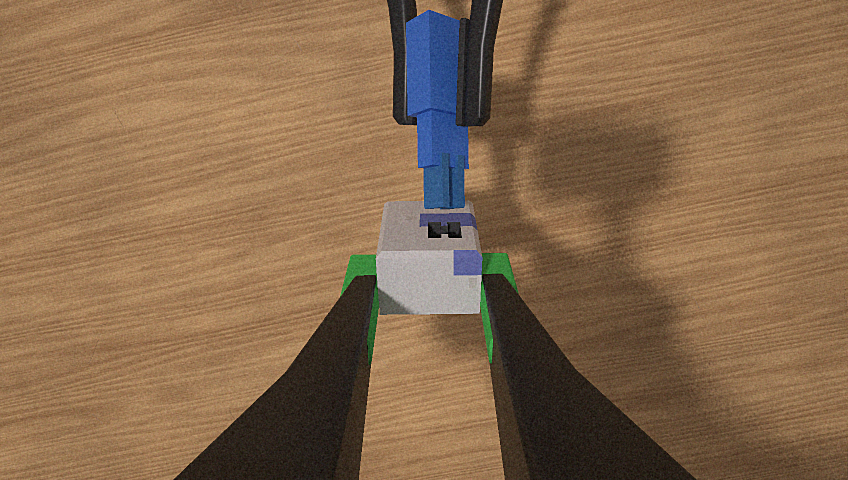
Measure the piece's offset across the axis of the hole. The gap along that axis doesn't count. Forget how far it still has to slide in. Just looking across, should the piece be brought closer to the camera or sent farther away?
farther away

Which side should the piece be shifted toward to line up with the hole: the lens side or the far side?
the far side

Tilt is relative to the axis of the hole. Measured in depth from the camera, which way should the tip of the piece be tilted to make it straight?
Away from the camera

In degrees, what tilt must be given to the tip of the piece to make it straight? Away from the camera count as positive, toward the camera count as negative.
+31°
